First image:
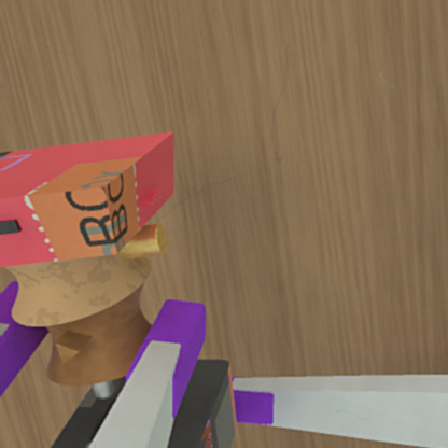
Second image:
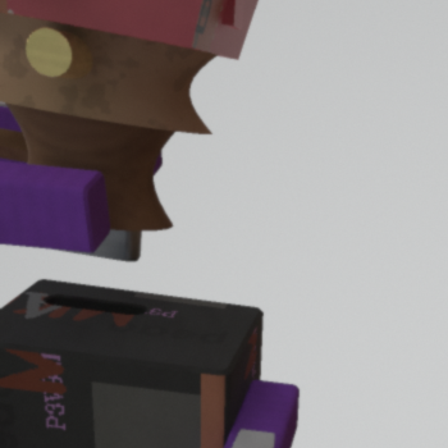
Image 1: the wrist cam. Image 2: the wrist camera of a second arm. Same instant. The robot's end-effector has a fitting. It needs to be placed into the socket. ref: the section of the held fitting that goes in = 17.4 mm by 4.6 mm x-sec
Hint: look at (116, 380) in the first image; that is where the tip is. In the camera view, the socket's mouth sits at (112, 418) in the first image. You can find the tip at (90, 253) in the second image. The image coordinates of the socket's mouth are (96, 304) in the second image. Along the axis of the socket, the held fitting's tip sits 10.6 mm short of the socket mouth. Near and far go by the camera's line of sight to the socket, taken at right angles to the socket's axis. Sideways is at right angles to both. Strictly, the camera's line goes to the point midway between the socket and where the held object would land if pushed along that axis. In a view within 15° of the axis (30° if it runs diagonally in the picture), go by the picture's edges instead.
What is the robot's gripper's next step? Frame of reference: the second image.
Tilt the fitting's rear end 4° to the left and 6° nearer to the camera, pivoting on its tip. Shift the fitting 0.6 mm to the right and 2.6 mm further from the camera. Then push it straight in.
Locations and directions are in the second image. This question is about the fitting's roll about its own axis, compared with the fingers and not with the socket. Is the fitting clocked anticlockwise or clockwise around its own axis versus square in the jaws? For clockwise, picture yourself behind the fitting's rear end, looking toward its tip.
Clockwise
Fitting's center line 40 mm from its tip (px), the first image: (60, 211)
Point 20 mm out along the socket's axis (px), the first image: (96, 344)
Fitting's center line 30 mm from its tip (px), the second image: (95, 71)
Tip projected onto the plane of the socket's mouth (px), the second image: (93, 309)
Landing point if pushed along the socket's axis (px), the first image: (123, 418)
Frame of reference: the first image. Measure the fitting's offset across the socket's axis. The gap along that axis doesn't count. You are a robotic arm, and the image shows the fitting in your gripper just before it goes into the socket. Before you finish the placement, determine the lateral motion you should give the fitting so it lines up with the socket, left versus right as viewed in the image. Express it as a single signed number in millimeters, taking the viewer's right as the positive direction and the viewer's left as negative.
-2.6 mm
